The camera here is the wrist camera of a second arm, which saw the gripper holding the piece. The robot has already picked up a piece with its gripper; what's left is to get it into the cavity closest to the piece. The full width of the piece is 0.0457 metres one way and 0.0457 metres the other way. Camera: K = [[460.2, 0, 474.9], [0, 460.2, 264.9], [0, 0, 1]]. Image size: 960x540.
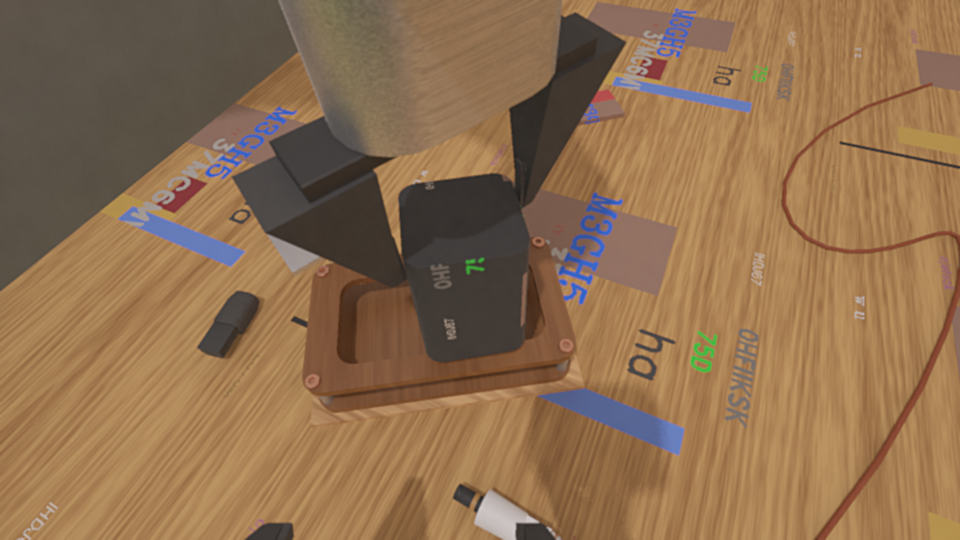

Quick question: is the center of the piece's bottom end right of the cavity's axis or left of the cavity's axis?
Left
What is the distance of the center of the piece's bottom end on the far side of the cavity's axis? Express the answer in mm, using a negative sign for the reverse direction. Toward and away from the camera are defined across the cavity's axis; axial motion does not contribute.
-8.7
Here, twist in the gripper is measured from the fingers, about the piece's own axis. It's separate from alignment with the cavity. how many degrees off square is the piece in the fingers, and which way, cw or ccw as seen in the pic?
26.9° cw
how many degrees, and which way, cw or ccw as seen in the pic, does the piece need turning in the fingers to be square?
26.9° ccw
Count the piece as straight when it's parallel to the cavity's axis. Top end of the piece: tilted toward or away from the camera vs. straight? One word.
away
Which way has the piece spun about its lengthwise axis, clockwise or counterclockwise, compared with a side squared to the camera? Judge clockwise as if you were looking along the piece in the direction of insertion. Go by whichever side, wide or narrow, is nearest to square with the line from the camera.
Counterclockwise
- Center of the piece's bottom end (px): [470, 315]
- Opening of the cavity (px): [490, 300]
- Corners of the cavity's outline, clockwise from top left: [438, 268], [529, 255], [549, 336], [446, 351]
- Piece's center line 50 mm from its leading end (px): [463, 243]
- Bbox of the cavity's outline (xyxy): [438, 255, 549, 351]
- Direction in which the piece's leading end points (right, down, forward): [0.05, 0.66, 0.75]
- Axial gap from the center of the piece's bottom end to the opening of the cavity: 2.3 mm
